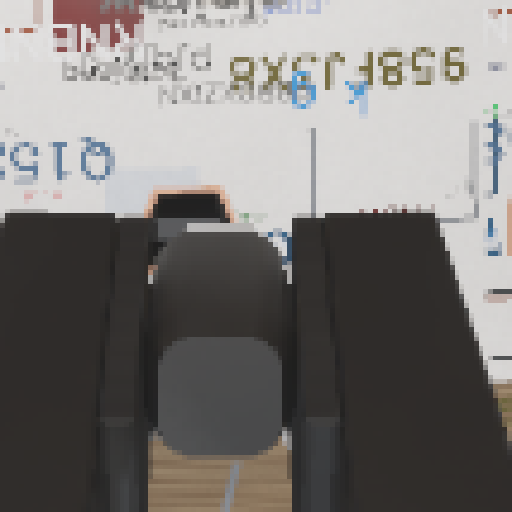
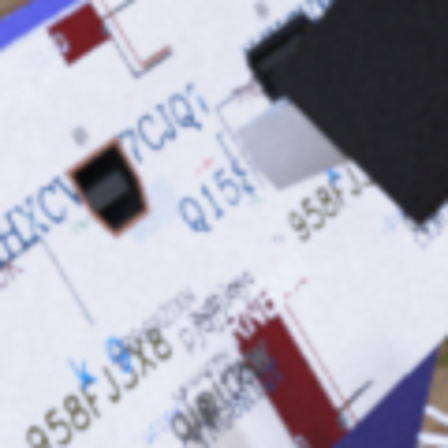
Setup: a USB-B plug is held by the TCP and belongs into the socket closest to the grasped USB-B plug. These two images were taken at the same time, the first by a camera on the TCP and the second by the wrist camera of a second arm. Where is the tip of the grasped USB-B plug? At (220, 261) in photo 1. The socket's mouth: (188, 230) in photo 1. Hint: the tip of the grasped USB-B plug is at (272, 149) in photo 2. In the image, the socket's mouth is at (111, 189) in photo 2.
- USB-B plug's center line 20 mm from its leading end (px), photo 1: (220, 322)
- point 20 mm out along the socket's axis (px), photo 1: (194, 280)
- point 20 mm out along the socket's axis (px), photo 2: (242, 129)
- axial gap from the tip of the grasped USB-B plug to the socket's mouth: 24 mm
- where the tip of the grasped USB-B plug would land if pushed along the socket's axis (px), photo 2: (113, 220)
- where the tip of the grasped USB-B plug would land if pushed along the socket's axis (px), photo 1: (209, 203)

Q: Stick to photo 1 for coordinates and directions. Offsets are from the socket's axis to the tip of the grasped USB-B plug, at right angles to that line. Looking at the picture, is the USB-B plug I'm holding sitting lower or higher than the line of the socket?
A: higher

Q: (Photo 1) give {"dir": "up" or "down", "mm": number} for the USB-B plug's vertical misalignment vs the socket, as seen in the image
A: {"dir": "up", "mm": 3}

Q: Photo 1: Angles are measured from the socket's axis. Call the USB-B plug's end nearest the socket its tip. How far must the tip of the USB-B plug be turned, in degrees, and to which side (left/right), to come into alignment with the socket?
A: 2 degrees, left

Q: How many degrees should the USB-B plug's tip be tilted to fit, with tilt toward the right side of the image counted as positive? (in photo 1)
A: -2°

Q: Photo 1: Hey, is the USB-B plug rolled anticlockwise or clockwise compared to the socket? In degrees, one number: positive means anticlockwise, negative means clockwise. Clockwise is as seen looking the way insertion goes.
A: -2

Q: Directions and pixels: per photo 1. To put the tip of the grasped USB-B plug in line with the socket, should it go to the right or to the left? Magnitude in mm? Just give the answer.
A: 2 mm left
